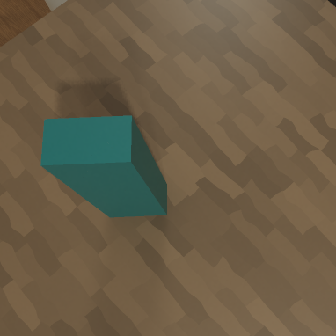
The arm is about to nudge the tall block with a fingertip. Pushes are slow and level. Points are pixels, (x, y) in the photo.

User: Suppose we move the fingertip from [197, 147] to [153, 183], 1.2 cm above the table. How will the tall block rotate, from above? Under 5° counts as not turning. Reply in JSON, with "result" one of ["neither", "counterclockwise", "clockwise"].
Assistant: {"result": "clockwise"}
